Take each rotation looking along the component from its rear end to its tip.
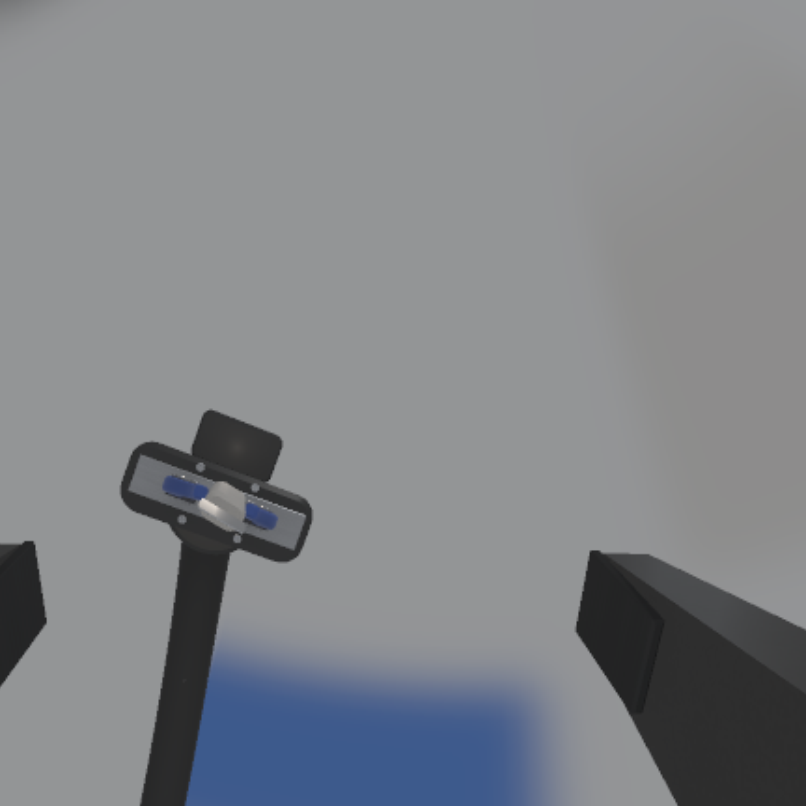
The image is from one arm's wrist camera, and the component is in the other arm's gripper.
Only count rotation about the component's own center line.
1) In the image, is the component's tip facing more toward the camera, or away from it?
Toward

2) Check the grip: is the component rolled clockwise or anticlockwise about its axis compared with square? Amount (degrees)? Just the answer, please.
Anticlockwise, 11 degrees
